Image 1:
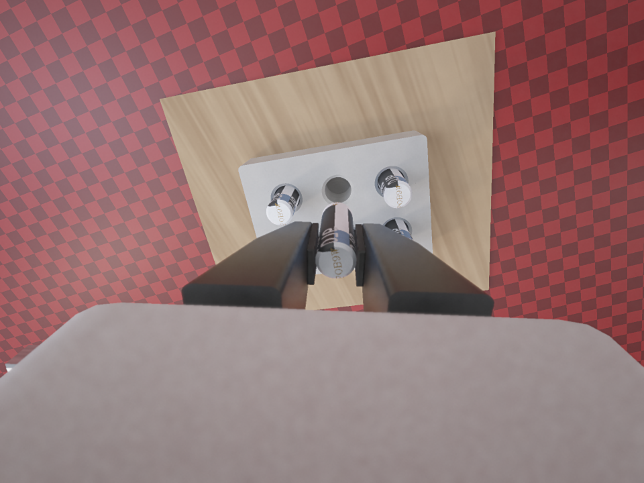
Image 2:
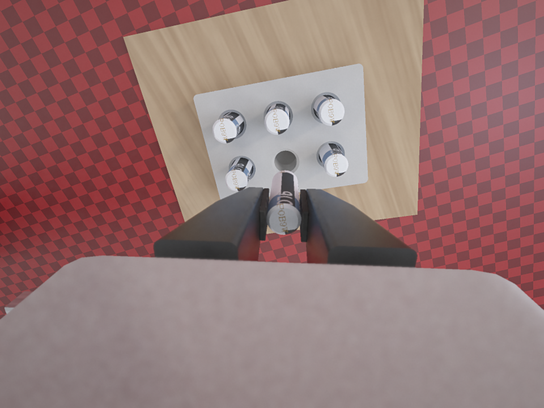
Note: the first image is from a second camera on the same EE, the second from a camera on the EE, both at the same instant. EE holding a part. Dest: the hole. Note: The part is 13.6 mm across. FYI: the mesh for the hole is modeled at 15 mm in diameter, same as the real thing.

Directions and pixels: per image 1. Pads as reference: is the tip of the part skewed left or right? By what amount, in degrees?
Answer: 0.0 degrees
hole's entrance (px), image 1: [338, 191]
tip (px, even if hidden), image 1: [337, 216]
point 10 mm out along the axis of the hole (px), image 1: [337, 196]
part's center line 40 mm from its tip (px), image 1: [336, 255]
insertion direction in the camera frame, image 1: [0.05, -0.41, 0.91]
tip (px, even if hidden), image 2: [284, 181]
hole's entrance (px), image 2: [285, 162]
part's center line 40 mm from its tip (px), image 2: [283, 215]
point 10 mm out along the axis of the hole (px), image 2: [285, 166]
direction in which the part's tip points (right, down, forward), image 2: [0.05, -0.41, 0.91]
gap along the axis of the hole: 39.5 mm
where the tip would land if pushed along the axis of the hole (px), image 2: [285, 161]
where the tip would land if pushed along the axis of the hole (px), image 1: [338, 191]
